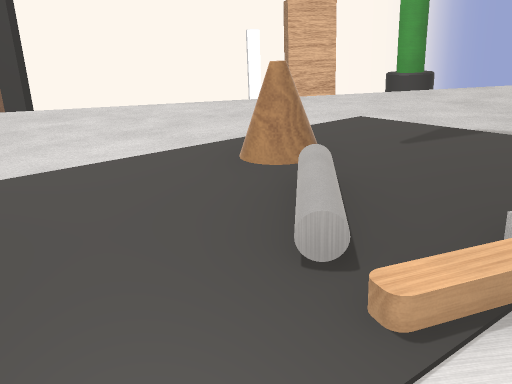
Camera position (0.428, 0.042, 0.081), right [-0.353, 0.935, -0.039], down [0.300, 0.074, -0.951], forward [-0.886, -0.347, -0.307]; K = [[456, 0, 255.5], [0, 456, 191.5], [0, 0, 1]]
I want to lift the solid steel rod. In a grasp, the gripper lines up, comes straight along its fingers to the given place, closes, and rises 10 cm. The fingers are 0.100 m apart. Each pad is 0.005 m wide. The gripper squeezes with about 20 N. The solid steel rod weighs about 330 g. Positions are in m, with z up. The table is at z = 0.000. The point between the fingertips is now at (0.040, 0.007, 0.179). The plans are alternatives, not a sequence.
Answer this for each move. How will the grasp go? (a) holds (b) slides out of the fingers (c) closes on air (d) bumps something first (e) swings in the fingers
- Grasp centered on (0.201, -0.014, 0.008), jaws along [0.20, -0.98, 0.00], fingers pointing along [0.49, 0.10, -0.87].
a
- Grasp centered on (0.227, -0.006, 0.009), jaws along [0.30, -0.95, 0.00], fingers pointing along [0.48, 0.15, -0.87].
a
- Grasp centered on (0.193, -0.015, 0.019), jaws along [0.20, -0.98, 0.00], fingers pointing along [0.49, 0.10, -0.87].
b
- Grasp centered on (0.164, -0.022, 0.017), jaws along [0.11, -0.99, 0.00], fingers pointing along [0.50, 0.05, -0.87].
b
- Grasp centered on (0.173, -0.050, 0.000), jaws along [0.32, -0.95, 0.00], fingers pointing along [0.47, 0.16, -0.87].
d
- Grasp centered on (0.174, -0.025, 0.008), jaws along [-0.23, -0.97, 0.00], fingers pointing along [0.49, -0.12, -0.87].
e
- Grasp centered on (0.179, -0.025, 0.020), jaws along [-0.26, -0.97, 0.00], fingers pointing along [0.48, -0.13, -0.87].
b
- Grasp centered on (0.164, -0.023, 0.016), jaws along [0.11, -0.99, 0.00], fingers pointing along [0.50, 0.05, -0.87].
b
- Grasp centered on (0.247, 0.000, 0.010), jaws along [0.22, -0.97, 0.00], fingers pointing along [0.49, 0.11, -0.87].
a
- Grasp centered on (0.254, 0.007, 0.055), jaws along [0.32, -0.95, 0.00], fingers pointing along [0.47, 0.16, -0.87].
c
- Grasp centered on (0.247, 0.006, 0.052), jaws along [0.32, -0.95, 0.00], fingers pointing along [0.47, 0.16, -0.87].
c
